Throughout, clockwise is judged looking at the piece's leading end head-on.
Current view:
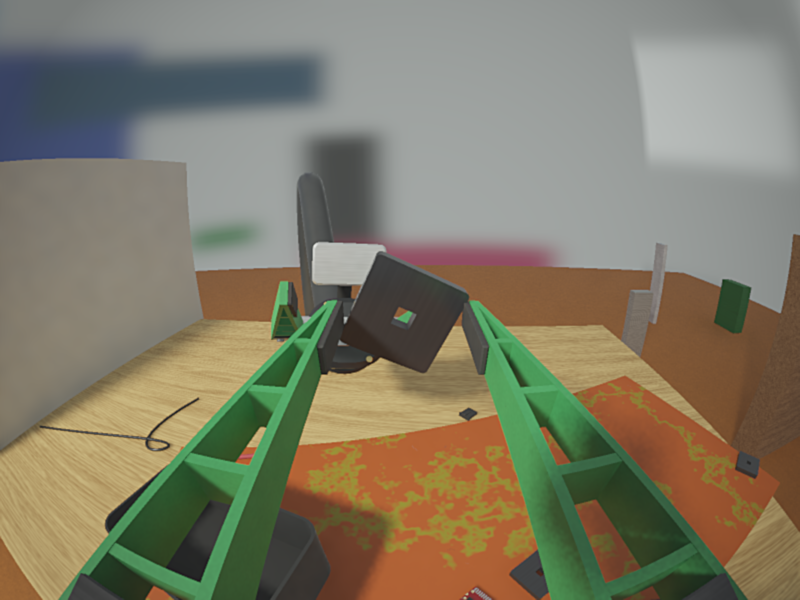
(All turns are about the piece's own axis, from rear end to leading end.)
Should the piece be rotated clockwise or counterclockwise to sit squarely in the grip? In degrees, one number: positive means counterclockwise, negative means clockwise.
-26
